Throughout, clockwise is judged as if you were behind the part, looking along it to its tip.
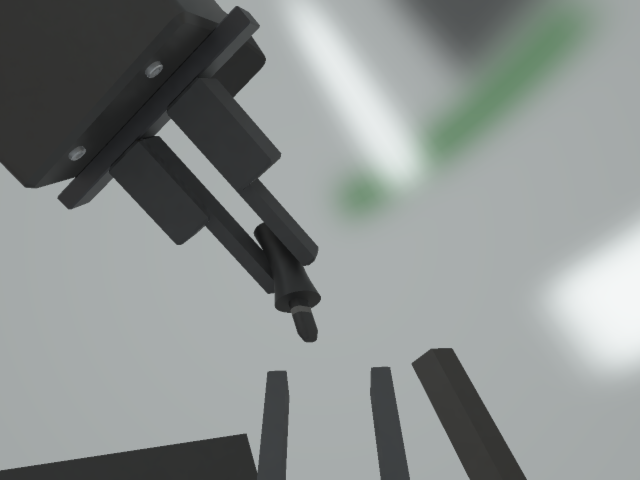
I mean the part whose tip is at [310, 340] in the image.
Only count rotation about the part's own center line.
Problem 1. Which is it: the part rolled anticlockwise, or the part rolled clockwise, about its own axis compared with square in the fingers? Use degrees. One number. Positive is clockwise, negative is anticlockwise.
10
